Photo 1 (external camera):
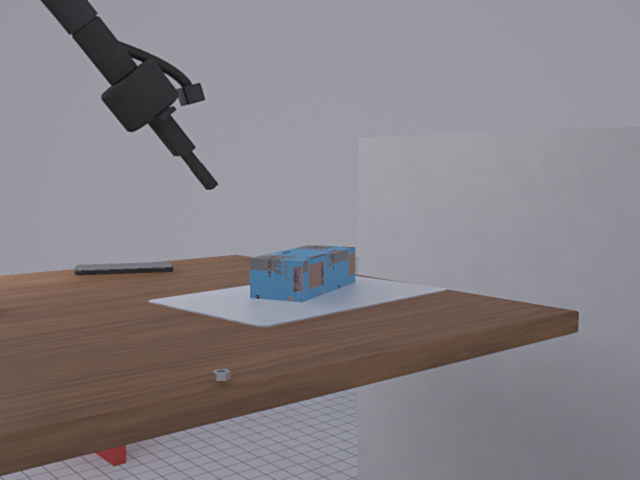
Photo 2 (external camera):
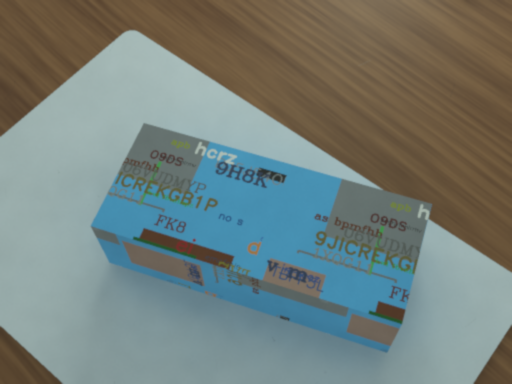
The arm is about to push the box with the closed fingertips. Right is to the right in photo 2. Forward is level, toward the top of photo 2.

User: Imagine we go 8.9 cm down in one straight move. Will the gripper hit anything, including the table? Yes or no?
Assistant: No
